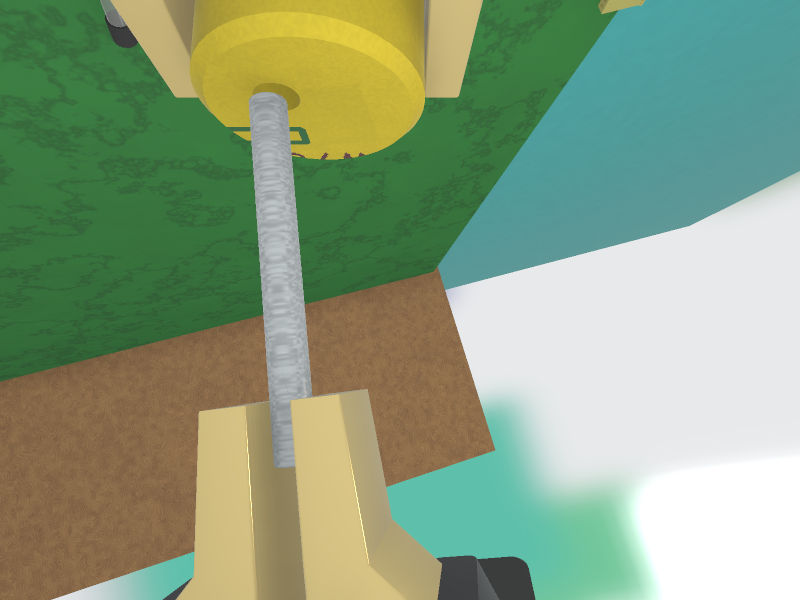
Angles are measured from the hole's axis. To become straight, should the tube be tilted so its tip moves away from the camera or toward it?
It should be tilted so its tip moves toward the camera.
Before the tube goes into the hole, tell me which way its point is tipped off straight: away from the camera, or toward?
Away
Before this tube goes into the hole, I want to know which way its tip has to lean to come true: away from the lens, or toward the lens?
Toward the lens
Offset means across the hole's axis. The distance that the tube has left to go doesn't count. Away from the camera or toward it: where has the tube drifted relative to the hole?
Toward it
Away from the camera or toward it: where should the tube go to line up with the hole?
Away from it
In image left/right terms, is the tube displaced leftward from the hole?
Yes
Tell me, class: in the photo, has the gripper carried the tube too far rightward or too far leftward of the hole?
It has carried it too far leftward.
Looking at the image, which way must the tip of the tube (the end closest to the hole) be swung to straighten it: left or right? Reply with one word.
right
